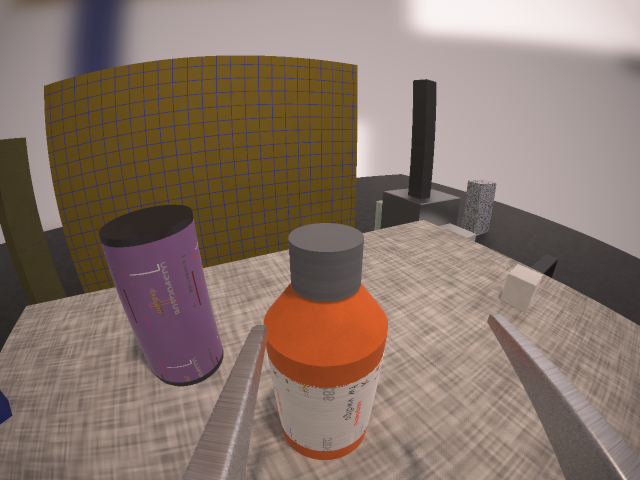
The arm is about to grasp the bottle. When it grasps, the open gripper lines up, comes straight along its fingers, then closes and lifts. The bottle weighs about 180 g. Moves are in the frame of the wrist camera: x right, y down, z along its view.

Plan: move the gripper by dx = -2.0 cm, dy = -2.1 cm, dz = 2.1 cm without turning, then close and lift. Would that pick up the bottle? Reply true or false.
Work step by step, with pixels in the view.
Open fingertips: [225, 258] and [419, 257]
Their height above the table: 12.3 cm
Way in: clear.
The fingers overlap it by 1.2 cm from their tips.
Width at the pads: 2.6 cm
Once gripped, the pads press on it about 10° from head-on.
Weight: about 180 g
Center of mass: [325, 373]
The pads can hold that.
Answer: true

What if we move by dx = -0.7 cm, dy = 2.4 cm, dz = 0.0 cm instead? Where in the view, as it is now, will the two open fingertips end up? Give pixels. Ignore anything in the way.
[252, 392] and [464, 380]

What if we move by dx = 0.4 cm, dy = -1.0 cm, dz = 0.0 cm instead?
[279, 300] and [499, 291]
